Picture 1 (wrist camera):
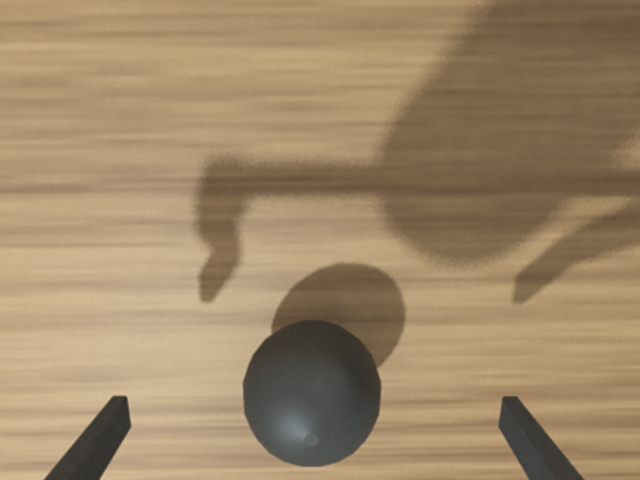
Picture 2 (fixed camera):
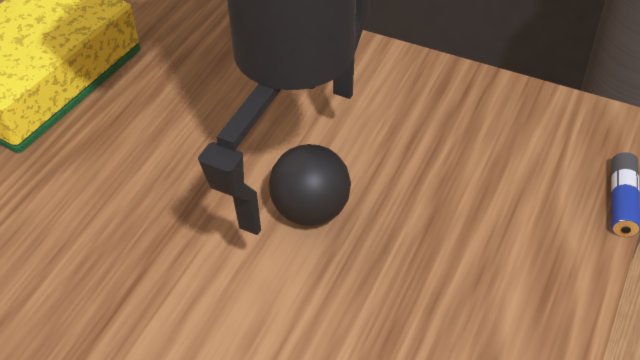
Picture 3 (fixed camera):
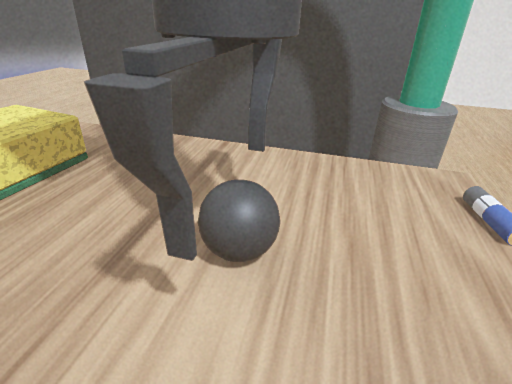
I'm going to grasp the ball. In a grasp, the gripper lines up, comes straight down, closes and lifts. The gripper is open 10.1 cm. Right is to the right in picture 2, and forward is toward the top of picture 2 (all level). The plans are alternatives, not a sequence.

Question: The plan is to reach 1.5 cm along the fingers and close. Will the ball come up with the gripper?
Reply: Yes.

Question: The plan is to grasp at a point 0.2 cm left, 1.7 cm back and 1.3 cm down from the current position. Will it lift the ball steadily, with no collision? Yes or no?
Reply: Yes

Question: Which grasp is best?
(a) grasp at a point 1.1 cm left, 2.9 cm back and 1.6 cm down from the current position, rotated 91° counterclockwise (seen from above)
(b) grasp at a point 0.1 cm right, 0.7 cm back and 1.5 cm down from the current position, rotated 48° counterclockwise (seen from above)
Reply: (b)

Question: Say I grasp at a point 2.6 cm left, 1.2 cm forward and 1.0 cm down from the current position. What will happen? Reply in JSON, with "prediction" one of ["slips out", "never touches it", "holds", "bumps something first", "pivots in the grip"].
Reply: {"prediction": "never touches it"}

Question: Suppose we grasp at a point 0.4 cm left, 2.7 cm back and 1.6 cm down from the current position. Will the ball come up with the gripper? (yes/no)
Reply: yes
